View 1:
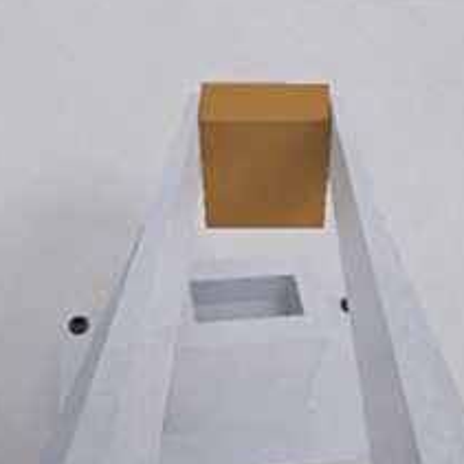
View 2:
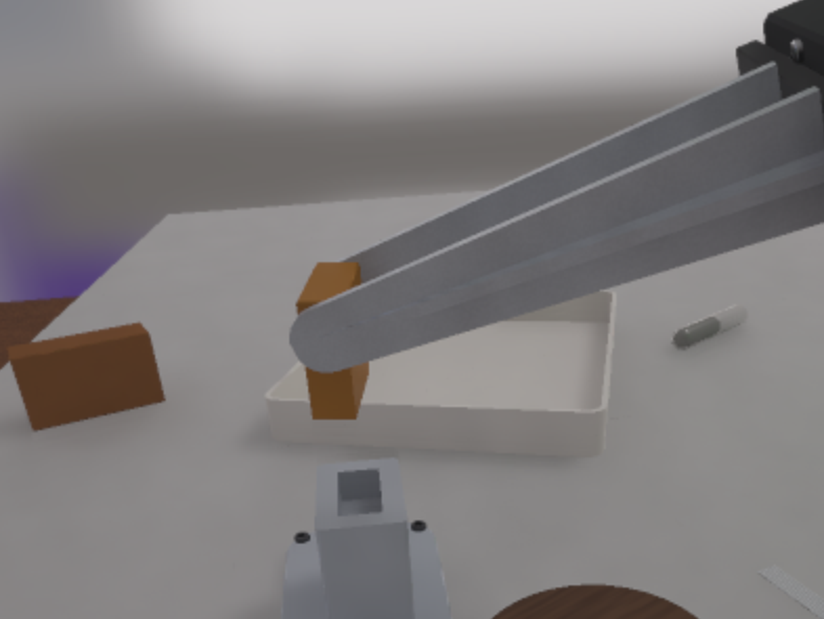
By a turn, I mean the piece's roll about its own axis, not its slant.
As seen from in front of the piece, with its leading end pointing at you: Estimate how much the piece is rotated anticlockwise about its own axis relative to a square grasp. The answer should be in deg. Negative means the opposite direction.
0
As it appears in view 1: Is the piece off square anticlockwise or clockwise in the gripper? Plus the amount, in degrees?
0°
